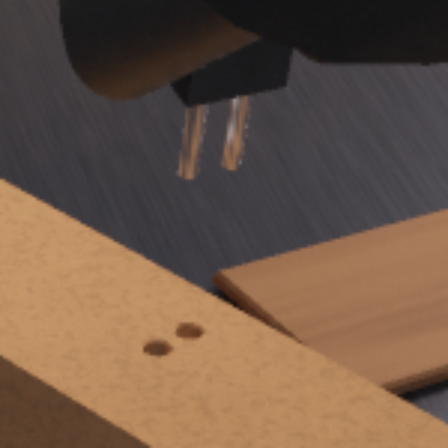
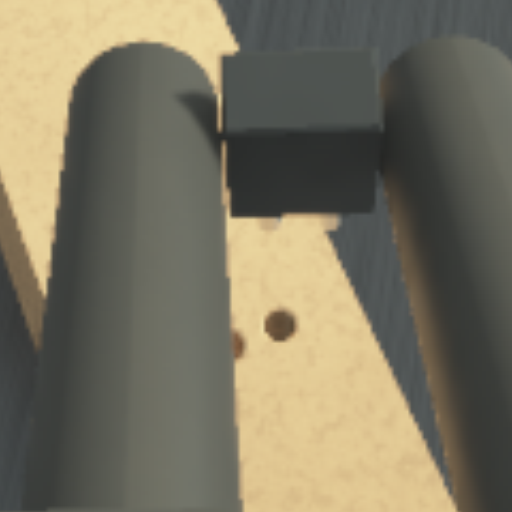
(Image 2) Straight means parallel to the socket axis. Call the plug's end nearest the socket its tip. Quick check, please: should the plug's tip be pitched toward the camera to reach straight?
Yes

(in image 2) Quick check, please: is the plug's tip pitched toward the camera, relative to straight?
No

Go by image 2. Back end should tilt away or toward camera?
away

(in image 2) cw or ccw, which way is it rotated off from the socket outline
cw

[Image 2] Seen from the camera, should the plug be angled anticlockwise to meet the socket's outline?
Yes

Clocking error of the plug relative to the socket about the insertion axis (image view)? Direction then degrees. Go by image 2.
CW 21 deg

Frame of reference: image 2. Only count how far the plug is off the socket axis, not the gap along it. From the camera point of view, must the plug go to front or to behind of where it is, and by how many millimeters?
To front, 2.3 mm

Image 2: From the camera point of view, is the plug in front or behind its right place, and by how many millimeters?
Behind, 2.3 mm

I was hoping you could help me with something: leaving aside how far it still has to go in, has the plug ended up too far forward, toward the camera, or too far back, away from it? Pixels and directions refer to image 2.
back

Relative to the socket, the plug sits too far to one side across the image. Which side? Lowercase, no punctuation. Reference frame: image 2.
right

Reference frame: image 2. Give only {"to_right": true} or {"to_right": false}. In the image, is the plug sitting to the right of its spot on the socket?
{"to_right": true}
